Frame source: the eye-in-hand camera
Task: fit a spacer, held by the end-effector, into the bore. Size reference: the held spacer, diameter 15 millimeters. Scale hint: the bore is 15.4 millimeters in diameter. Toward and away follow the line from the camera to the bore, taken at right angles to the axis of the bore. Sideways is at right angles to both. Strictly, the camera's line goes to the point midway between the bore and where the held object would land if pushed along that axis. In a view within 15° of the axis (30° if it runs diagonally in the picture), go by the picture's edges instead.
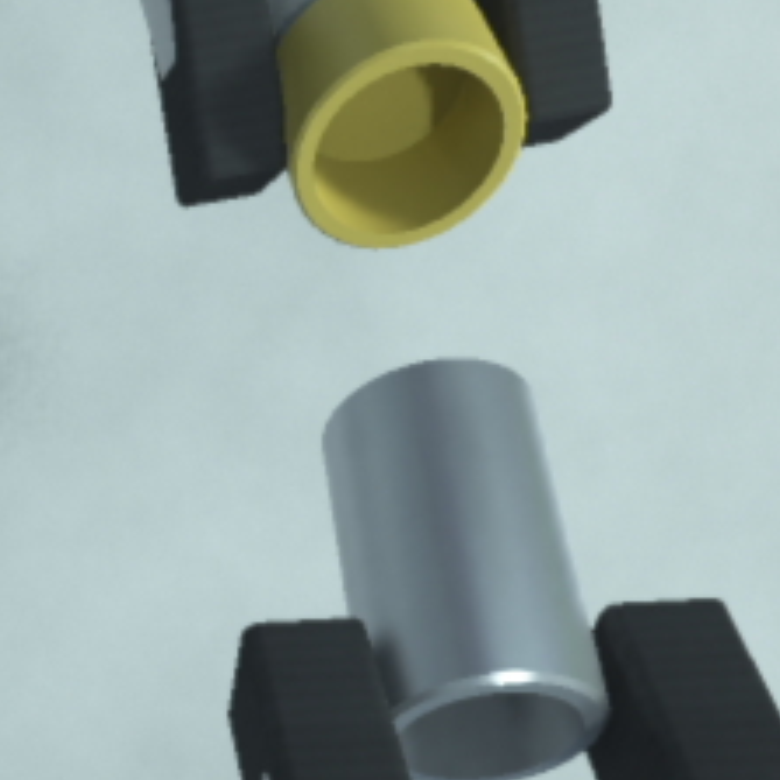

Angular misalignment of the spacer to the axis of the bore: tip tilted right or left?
right
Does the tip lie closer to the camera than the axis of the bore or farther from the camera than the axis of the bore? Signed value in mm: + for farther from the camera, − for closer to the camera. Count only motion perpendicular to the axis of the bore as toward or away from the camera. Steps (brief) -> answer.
Tip at (427, 428), bore at (407, 152)
Gap along the axis ≈ 30.4 mm
Pushed straight in, it lands at (342, 200)
Its miss has a component of 14.5 px farther from the camera
Scale that way ≈ 9.88 px/mm
Offset = 14.5 / 9.88 = 1.5 mm
Final answer: 1.5
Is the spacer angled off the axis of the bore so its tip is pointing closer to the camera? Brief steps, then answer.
If it were straight, the spacer would be seen about 43° from end-on
It's seen about 52° from end-on
Its tail end leans 52 - 43 = 9° farther from the camera, so its tip points closer to the camera
Final answer: yes
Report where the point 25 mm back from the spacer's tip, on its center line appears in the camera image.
(484, 724)
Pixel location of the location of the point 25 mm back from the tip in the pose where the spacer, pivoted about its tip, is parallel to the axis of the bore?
(521, 681)
